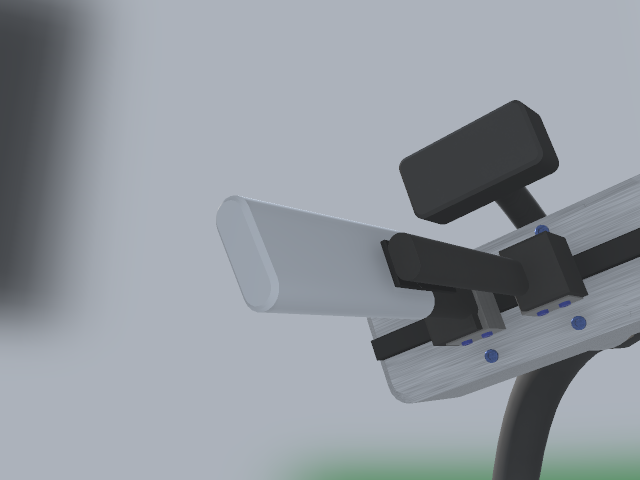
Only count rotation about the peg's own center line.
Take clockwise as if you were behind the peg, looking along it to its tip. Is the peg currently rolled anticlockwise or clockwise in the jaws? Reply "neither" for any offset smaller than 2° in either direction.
clockwise
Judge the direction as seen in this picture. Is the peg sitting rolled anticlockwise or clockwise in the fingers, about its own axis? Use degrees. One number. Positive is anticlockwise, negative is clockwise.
7
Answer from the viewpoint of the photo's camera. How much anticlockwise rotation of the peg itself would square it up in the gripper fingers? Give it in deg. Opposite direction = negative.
-7
